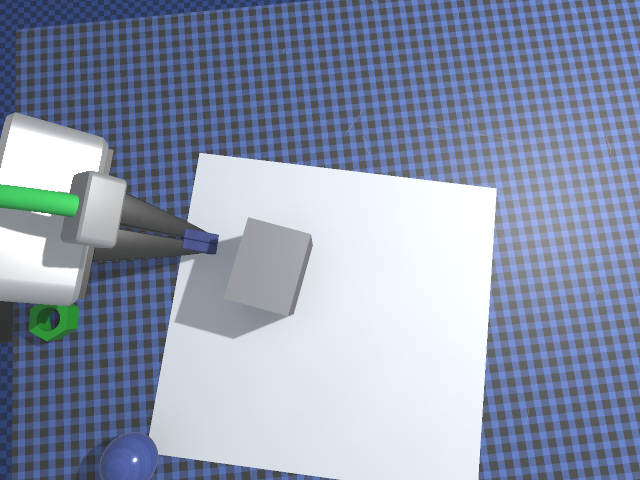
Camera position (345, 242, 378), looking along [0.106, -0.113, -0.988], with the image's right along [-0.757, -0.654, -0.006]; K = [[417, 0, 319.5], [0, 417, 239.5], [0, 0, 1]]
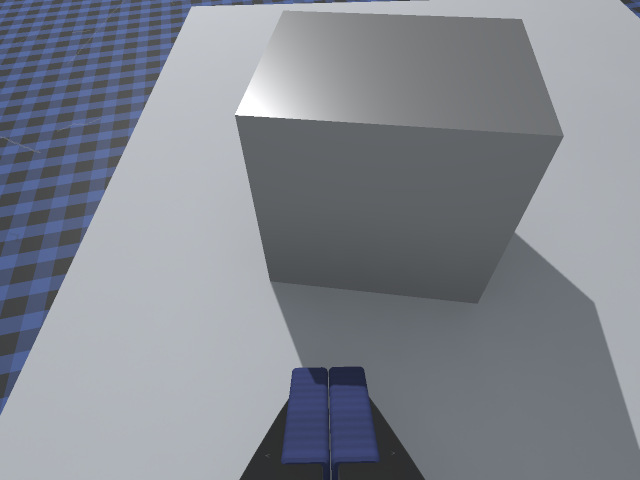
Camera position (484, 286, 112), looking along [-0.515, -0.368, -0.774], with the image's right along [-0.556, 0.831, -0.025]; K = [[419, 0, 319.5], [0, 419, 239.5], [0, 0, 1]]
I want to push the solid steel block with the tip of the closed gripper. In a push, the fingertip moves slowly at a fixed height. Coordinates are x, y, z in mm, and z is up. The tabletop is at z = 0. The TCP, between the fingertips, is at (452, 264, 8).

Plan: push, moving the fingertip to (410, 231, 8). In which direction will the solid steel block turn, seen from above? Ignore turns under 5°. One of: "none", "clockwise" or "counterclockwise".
clockwise

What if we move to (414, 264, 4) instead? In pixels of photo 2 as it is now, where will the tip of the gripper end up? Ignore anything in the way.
(397, 283)

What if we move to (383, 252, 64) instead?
(440, 32)
